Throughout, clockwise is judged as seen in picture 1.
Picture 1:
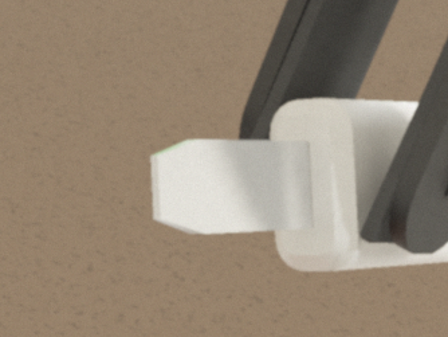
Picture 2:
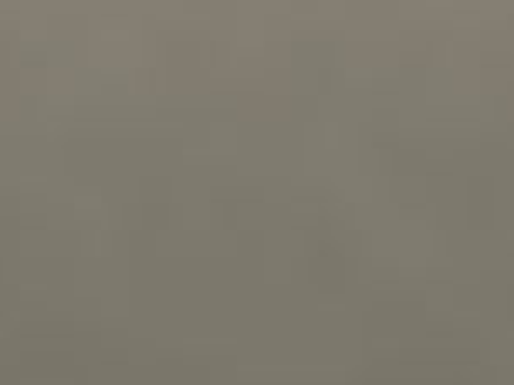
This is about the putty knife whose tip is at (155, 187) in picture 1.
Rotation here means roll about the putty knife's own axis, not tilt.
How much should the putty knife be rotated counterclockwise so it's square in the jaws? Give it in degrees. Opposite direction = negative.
-28.3
